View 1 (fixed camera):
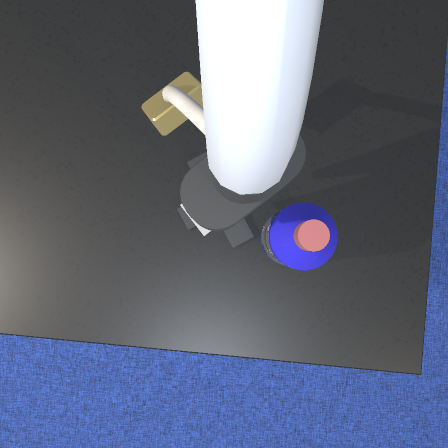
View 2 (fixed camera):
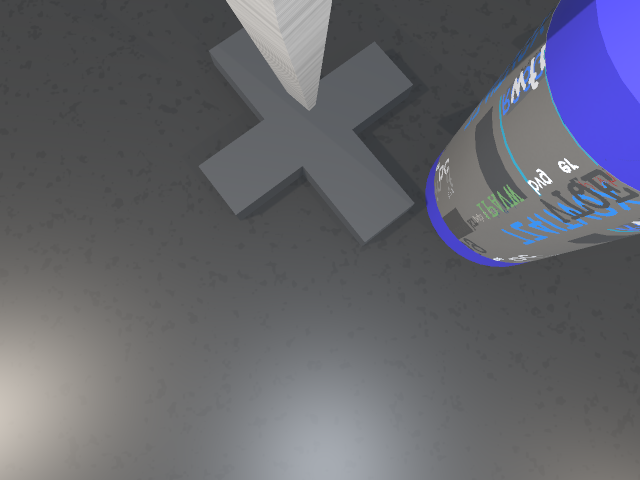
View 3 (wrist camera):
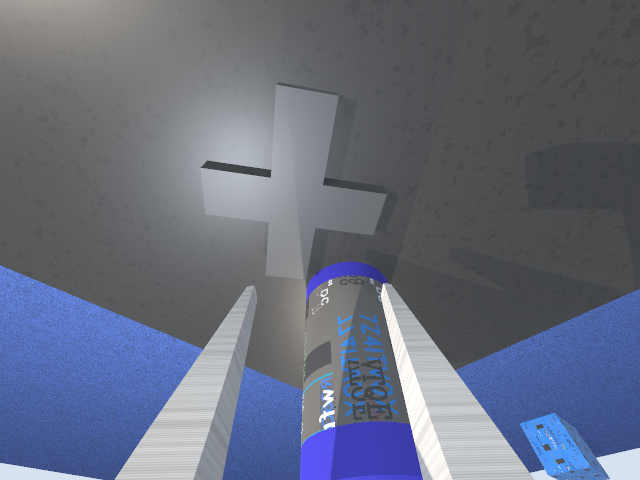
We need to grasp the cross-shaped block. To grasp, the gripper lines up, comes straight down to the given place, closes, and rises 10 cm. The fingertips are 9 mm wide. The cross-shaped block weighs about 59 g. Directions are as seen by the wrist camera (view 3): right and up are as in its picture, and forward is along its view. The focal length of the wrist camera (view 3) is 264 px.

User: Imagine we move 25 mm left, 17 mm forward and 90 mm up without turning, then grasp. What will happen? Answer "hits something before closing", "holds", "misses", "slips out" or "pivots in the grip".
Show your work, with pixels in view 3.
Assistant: Open fingertips: (214, 108) and (325, 106)
Their height above the table: 2 mm
Way in: a finger hits the cross-shaped block at (325, 101).
Answer: hits something before closing
